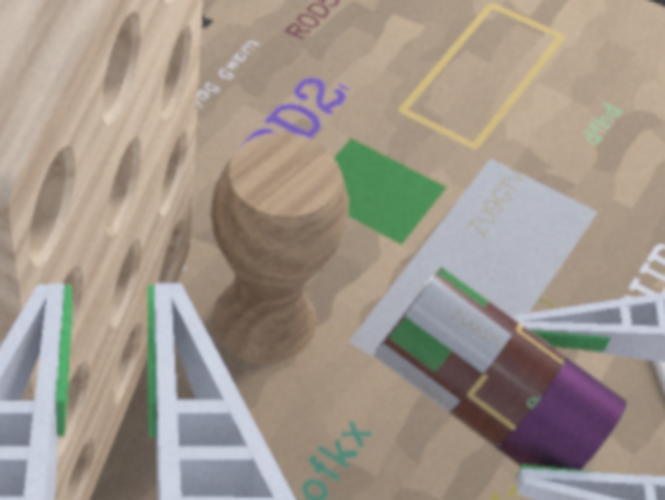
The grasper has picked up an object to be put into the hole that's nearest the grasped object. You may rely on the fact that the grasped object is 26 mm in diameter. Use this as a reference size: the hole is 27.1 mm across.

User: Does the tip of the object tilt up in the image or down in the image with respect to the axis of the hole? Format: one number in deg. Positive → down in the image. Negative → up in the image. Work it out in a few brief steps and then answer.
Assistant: Tip at (405, 310)
50 mm back along its center line: (589, 446)
If it were straight, that would be at (628, 371)
The difference has a component of 82.1 px down in the image
At about 4.48 px/mm, that's 82.1 / 4.48 = 18.3 mm
Its rear end leans asin(18.3 / 50) = 21° that way, so its tip points up in the image
=> -21

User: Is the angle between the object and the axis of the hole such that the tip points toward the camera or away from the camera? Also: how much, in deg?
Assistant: 0°

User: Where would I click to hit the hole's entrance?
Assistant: (53, 206)

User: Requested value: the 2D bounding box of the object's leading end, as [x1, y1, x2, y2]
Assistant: [371, 265, 440, 354]

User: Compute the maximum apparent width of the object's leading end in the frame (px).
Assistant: 113 px

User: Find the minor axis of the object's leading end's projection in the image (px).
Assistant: 1 px

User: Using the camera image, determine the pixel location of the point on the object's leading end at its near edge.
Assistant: (405, 310)

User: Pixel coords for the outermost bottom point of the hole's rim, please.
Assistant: (38, 259)

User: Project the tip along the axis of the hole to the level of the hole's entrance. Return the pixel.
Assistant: (51, 212)
